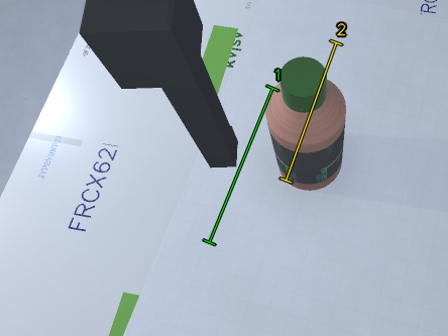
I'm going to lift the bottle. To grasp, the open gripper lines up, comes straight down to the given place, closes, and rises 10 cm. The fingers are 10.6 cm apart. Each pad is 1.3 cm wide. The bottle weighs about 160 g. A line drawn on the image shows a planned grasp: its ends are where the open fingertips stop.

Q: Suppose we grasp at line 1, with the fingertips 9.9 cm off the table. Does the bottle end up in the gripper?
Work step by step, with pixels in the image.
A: Open fingertips: (209, 242) and (272, 88)
Way in: a finger hits the bottle at (281, 88).
Answer: No
